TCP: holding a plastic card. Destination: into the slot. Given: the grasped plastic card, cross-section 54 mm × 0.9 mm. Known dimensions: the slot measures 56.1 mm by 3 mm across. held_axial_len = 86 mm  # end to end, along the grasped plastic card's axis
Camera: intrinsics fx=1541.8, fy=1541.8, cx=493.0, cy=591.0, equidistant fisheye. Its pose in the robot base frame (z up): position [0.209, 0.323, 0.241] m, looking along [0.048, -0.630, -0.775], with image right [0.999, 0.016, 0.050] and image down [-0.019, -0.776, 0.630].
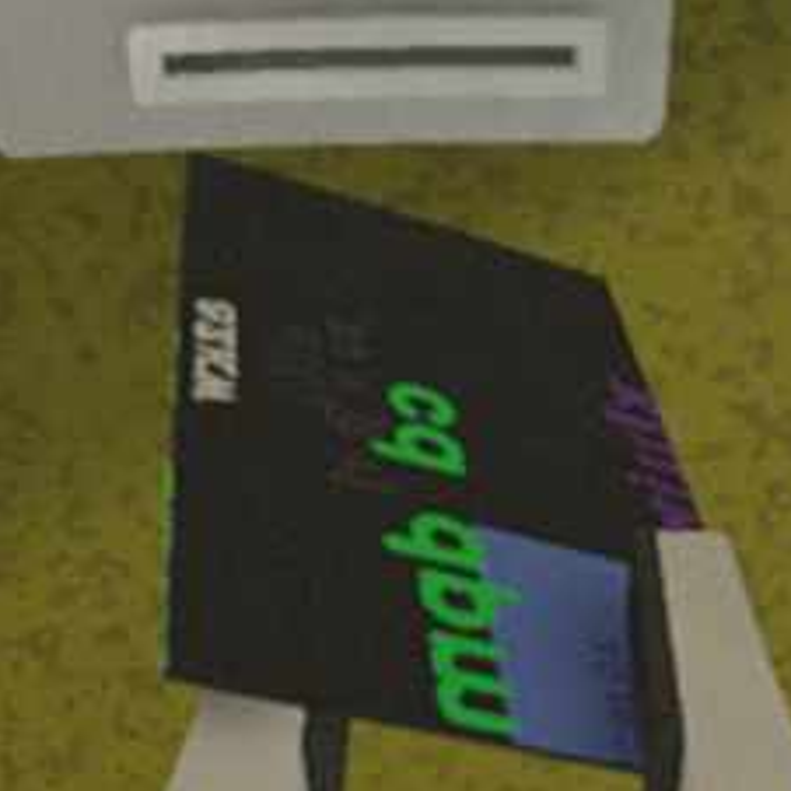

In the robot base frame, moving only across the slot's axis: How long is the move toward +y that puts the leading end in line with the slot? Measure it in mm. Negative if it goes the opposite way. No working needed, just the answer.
9

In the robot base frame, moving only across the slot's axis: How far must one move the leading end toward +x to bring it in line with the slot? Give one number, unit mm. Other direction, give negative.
-5

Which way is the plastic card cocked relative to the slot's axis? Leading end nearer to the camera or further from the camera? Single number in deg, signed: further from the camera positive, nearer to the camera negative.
-2

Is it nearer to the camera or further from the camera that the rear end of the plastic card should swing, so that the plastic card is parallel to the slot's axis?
nearer

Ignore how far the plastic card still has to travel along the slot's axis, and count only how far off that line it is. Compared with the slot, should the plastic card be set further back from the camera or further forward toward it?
Further forward

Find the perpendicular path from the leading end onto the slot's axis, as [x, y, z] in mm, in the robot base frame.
[-4.8, 9.1, 0.0]

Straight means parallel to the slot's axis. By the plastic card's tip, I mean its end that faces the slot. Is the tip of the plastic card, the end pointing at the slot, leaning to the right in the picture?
No

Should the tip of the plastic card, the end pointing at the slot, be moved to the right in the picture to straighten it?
Yes

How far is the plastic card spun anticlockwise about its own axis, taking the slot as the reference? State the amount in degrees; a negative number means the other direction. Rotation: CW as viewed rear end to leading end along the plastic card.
-23

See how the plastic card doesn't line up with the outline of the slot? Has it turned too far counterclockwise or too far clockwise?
clockwise

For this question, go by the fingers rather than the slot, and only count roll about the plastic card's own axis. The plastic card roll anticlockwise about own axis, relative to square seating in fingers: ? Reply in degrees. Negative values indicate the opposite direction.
-24

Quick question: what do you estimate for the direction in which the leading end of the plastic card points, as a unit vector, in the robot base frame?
[-0.09, 0.04, -0.99]

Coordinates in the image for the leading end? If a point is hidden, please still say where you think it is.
[403, 216]

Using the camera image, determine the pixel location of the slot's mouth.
[367, 59]

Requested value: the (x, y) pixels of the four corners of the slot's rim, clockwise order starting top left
[159, 56], [576, 47], [575, 68], [161, 76]

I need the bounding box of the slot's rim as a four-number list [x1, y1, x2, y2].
[159, 47, 576, 76]

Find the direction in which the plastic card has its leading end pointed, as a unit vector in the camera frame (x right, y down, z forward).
[-0.14, -0.66, 0.74]

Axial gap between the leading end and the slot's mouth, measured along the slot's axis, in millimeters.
31 mm

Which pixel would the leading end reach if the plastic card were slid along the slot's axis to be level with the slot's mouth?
[404, 120]

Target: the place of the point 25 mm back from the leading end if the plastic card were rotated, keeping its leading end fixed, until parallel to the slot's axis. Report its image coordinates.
[403, 316]

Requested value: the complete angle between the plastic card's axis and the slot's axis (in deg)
6
